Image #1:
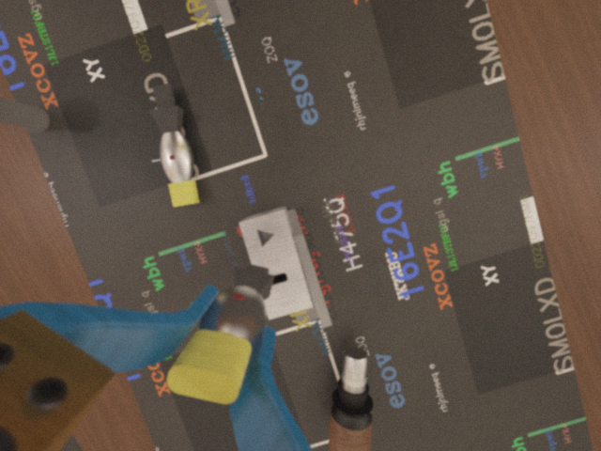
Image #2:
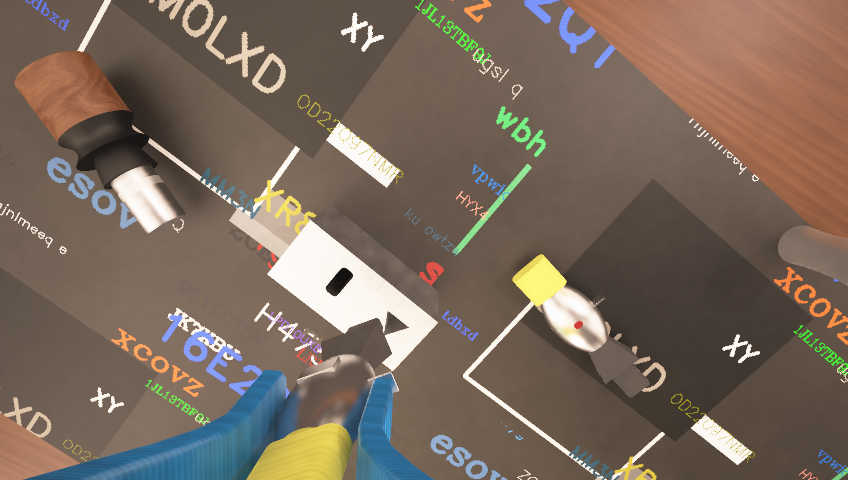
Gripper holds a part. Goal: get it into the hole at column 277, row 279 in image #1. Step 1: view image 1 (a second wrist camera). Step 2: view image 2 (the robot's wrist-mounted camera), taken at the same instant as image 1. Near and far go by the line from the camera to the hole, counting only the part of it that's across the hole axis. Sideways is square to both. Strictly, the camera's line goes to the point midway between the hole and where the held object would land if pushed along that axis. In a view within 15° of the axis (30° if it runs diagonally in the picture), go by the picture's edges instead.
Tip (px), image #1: (257, 269)
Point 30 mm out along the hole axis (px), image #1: (273, 299)
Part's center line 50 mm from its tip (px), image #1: (230, 326)
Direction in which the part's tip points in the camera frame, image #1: [0.04, -0.16, 0.99]
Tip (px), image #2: (365, 328)
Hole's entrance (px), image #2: (339, 282)
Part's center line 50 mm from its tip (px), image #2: (322, 419)
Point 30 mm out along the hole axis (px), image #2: (316, 315)
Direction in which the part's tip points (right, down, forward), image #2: [0.04, -0.16, 0.99]
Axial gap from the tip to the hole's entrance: 25 mm
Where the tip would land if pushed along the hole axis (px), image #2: (377, 298)
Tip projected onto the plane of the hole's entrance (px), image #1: (263, 257)

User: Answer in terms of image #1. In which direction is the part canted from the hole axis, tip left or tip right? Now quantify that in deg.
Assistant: Right, 1 degree

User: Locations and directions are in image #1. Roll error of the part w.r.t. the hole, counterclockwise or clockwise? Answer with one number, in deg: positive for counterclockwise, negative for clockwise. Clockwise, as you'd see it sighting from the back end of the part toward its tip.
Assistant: -28

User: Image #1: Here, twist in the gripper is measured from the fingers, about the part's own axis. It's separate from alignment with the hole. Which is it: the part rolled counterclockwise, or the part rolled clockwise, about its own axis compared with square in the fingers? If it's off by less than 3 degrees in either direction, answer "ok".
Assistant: Counterclockwise

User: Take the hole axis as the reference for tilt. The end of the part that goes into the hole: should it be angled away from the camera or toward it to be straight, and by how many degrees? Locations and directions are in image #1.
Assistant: Away from the camera, 4°

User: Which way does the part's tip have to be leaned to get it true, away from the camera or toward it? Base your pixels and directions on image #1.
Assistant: Away

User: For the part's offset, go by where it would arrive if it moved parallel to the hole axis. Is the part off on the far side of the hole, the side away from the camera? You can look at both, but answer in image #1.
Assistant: No

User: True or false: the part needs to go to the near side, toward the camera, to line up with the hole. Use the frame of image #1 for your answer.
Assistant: False

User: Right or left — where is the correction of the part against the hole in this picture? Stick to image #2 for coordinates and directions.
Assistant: Left

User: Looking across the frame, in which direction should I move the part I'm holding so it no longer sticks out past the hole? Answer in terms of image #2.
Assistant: To the left.
